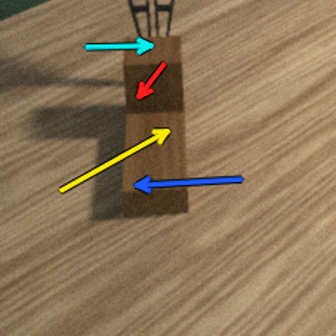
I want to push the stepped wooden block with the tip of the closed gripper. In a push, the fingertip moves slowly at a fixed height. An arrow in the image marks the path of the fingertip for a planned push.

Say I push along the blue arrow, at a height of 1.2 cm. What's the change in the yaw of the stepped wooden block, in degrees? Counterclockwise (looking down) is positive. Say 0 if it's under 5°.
-20

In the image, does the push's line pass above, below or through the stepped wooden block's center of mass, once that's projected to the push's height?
Below it

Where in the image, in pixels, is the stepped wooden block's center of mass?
(155, 115)

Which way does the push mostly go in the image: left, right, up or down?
left

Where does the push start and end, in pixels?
From (240, 179) to (137, 185)
